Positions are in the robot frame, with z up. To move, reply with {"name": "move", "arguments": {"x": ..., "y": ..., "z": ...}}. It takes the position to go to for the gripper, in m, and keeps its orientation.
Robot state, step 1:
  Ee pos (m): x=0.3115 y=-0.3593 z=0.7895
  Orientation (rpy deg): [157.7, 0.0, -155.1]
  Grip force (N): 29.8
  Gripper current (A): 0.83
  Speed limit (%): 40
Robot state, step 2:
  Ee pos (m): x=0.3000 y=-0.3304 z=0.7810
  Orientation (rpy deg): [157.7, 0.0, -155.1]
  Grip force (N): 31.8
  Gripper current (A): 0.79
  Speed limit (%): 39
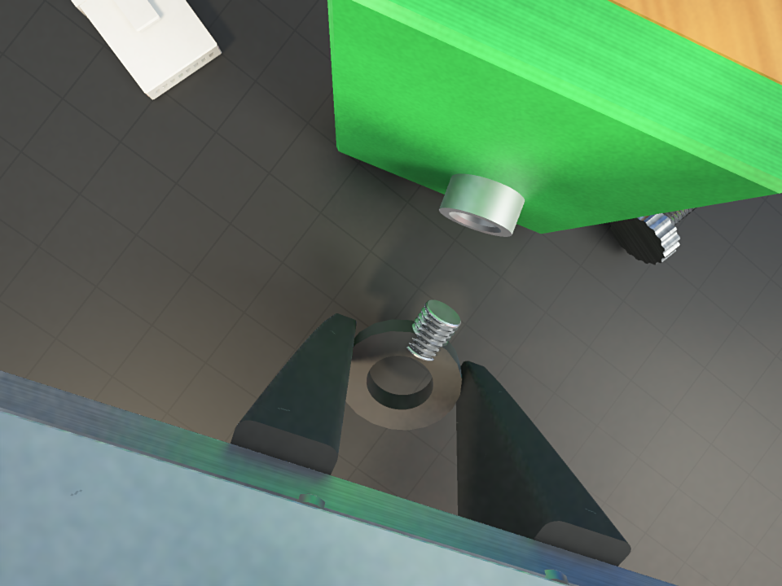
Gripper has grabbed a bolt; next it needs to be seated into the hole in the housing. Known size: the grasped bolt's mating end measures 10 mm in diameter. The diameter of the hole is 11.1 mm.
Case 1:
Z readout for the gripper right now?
0.7810 m
